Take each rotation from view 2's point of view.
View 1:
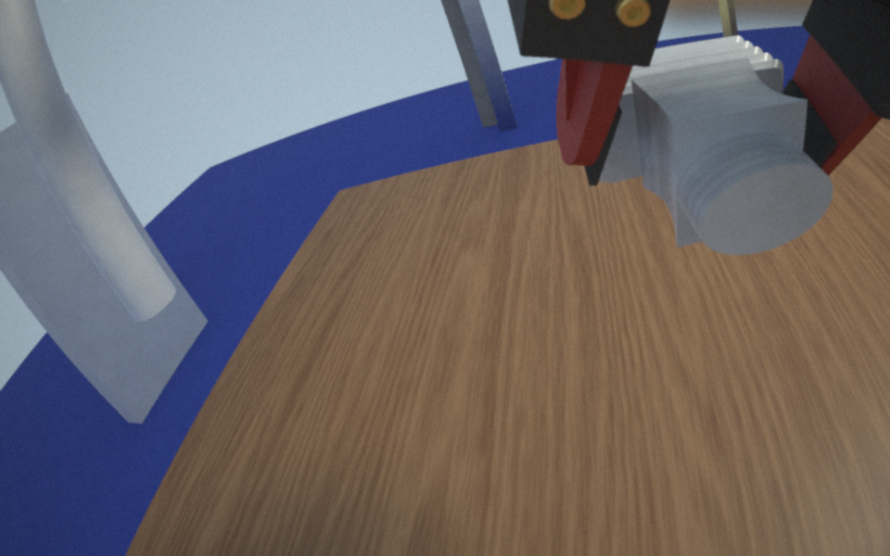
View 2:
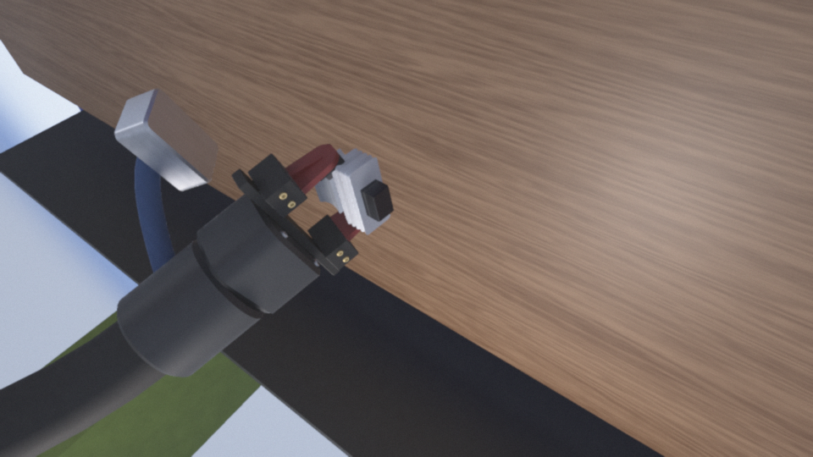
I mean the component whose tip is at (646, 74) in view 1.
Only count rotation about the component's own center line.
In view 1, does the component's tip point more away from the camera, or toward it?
Away

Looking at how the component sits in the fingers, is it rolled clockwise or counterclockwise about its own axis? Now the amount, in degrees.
18 degrees clockwise
